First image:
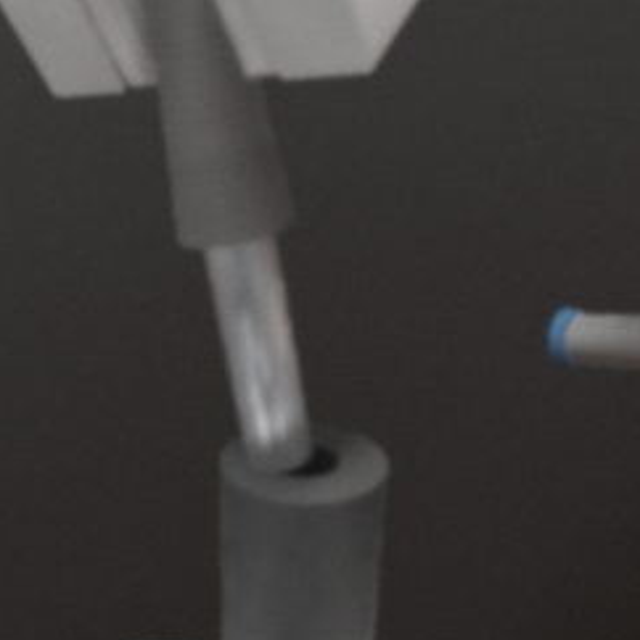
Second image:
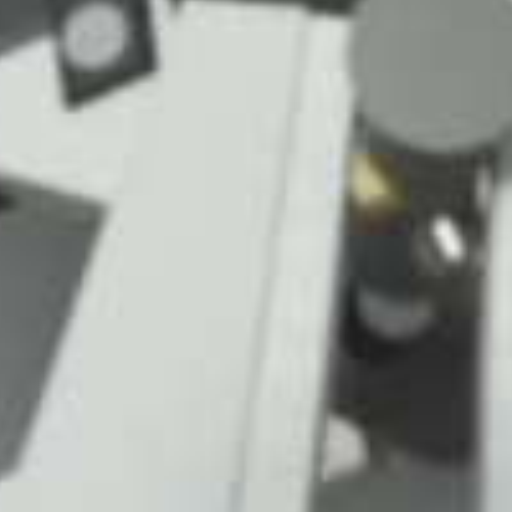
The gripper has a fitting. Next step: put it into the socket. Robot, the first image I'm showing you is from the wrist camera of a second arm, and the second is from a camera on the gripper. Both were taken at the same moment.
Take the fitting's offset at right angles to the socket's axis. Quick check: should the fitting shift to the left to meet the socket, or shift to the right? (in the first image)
It should shift to the right.
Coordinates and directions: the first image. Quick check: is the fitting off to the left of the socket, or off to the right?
It's off to the left.
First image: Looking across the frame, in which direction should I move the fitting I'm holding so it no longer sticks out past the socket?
To the right.
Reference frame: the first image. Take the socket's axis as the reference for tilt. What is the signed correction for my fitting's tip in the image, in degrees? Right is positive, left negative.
-11°
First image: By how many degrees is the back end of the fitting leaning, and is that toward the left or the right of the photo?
11°, toward the left.
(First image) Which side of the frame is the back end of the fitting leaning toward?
Left
